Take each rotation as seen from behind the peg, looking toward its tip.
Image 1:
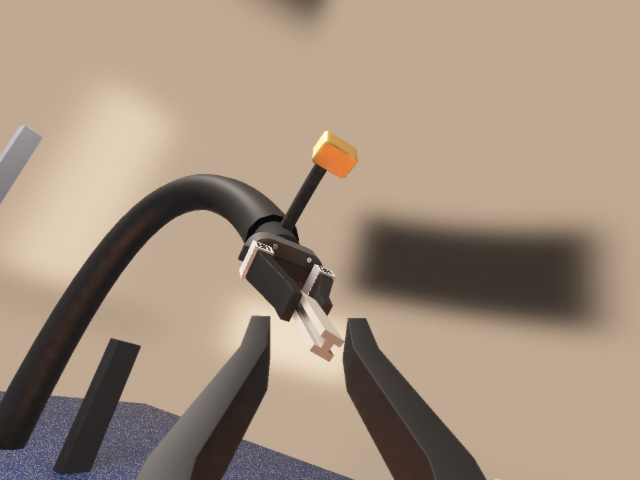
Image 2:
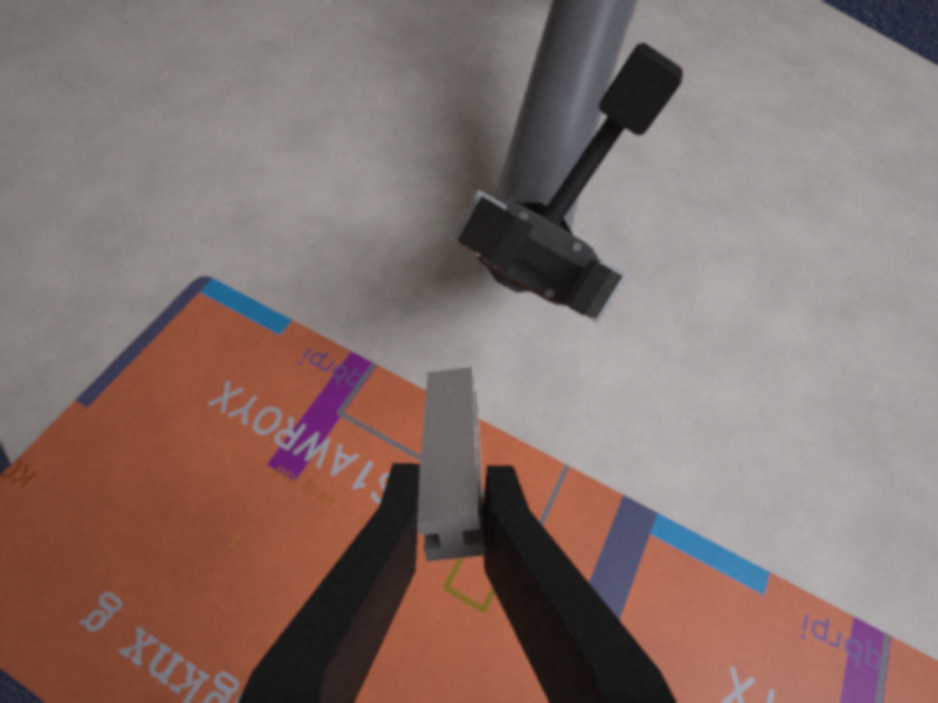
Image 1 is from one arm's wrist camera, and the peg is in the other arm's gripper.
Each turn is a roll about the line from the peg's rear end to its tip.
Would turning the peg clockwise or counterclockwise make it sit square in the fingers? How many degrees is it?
clockwise, 12°
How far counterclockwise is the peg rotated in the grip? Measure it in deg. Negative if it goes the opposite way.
12
